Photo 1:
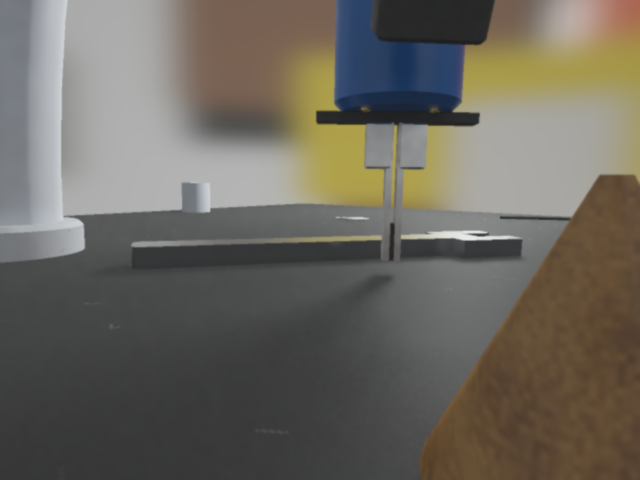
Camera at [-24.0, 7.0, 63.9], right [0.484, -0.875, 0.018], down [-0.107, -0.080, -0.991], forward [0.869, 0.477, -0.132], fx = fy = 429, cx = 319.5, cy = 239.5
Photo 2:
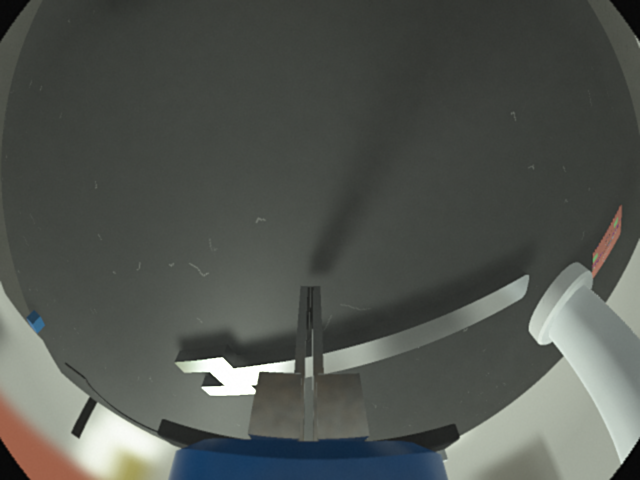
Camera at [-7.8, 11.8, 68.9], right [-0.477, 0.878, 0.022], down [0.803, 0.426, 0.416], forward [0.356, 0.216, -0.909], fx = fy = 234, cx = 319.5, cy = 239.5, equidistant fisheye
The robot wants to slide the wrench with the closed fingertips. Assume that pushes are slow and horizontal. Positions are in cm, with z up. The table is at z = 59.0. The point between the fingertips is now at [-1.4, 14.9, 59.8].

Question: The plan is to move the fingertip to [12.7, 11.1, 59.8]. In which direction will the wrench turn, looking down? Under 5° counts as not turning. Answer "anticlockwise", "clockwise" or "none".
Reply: anticlockwise

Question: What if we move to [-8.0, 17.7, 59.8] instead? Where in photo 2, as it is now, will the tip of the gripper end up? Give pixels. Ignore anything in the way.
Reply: [434, 206]

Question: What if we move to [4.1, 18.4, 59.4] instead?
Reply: [319, 364]
